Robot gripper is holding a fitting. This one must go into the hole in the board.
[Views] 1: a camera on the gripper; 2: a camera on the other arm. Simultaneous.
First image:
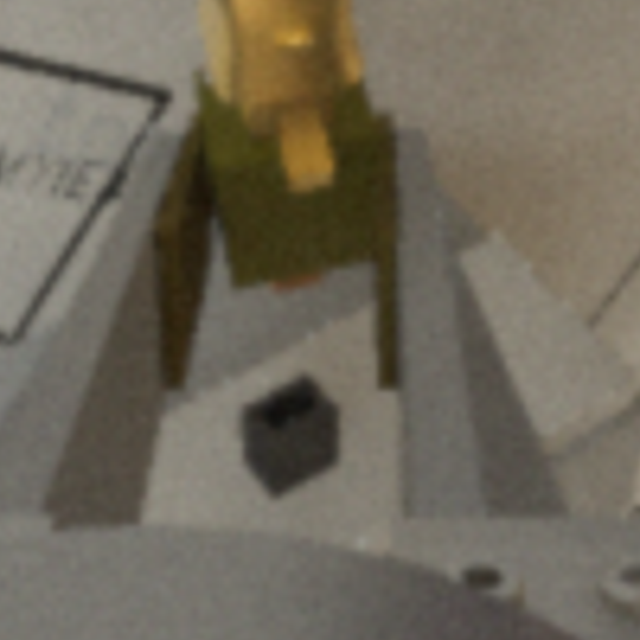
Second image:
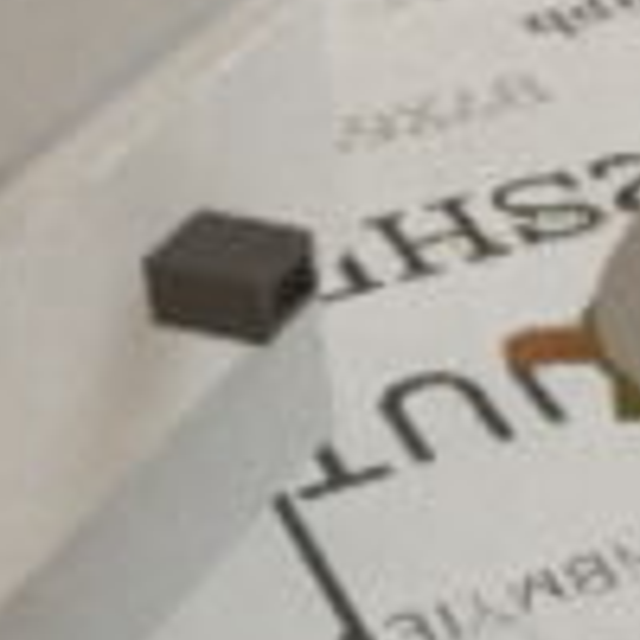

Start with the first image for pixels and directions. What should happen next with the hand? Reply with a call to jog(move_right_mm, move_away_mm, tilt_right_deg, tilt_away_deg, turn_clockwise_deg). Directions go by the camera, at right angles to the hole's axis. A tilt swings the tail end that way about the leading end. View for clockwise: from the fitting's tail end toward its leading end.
jog(-1.9, -1.0, 1, 13, -21)

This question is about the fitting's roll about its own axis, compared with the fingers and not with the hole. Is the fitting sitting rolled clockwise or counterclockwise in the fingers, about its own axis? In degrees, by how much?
Can't tell exactly from this view: probably between 8° clockwise and 24° counterclockwise. I'd look again from closer, or from another side.

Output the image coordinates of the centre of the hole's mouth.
(288, 407)

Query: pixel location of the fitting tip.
(296, 278)

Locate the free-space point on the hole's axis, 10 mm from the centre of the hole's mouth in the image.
(285, 359)

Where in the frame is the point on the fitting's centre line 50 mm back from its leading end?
(279, 31)

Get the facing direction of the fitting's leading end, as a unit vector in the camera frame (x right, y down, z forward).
[0.00, 0.42, 0.91]

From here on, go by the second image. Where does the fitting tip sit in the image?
(515, 347)

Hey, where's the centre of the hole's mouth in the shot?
(292, 288)

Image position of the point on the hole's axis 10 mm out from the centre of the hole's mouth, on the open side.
(387, 307)

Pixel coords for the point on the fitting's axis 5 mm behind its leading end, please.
(567, 344)

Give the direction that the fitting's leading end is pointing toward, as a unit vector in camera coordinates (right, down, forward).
[-0.94, 0.06, 0.35]

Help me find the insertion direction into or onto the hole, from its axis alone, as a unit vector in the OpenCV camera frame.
[-0.92, -0.17, 0.35]

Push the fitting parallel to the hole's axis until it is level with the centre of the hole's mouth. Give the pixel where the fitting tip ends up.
(280, 300)

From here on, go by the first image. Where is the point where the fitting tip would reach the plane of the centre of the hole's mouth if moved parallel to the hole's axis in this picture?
(303, 399)

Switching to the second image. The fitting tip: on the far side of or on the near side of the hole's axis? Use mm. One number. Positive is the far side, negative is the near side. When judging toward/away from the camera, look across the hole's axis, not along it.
-1.8
